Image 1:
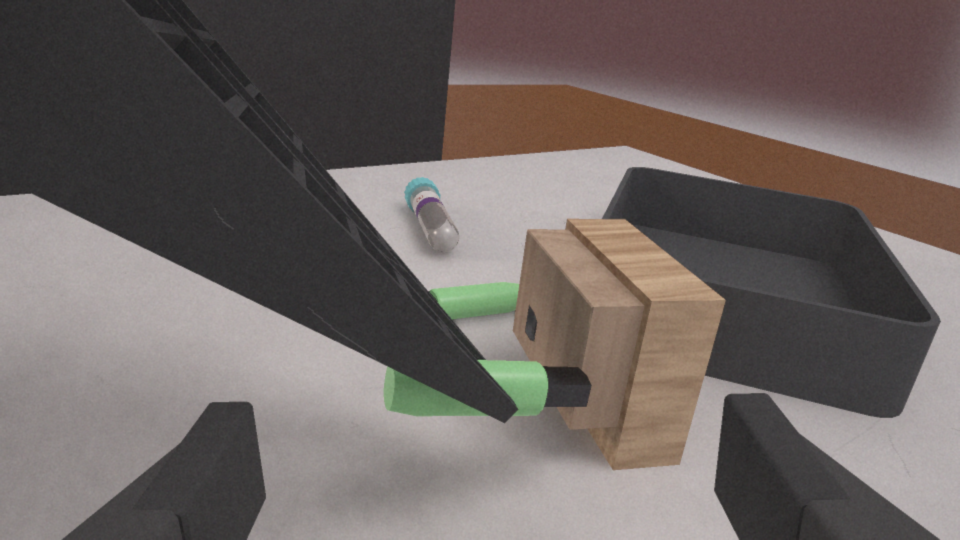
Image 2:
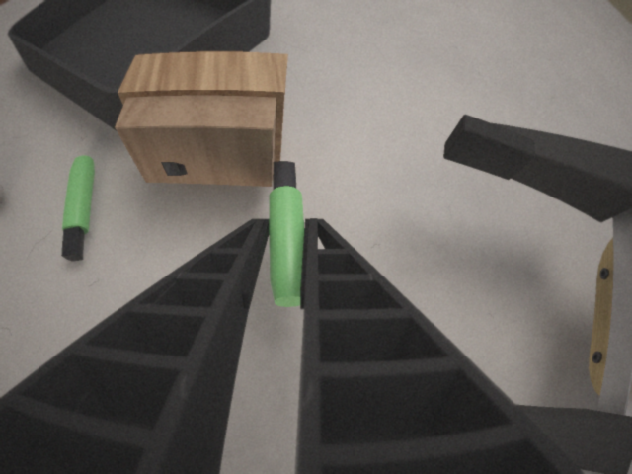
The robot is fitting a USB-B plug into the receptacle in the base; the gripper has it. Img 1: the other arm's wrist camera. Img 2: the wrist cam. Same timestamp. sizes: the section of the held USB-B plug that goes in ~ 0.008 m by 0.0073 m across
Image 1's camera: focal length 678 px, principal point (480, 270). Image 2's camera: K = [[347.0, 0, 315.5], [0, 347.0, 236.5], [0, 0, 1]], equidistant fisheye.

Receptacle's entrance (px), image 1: (531, 324)
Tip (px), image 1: (582, 389)
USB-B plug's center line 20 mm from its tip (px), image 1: (505, 388)
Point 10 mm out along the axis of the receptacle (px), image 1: (498, 325)
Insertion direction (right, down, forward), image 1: [0.97, 0.00, 0.26]
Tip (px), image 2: (284, 167)
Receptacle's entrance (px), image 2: (174, 169)
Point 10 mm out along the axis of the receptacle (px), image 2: (169, 193)
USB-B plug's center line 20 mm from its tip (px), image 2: (286, 218)
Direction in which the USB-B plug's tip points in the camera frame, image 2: [-0.07, -0.88, 0.46]
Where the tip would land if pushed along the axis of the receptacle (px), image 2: (284, 166)
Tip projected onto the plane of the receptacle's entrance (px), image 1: (585, 388)
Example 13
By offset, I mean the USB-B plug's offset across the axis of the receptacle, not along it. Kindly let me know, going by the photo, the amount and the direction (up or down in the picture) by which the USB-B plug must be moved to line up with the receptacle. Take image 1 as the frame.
Up, 17.1 mm
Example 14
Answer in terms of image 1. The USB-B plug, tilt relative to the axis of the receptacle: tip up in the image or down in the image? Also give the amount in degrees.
3.4° down
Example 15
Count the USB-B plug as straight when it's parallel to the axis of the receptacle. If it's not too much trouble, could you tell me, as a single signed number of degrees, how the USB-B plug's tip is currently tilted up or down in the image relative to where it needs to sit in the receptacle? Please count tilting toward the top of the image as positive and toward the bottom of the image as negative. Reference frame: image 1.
-3.4°
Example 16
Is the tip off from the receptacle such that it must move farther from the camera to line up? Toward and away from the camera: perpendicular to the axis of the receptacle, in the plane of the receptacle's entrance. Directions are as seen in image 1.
Yes
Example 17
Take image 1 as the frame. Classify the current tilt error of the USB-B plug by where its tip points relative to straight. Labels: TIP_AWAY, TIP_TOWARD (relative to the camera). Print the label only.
TIP_AWAY
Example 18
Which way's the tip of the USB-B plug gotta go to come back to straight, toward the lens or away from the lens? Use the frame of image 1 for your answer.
Toward
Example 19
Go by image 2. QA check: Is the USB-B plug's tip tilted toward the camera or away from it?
The tip is tilted 6.8° away from the camera.
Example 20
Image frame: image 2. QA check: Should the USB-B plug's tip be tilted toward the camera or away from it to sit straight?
The tip should be tilted 6.8° toward the camera.
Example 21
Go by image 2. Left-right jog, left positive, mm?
38.5 mm
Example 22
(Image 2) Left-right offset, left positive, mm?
-38.5 mm
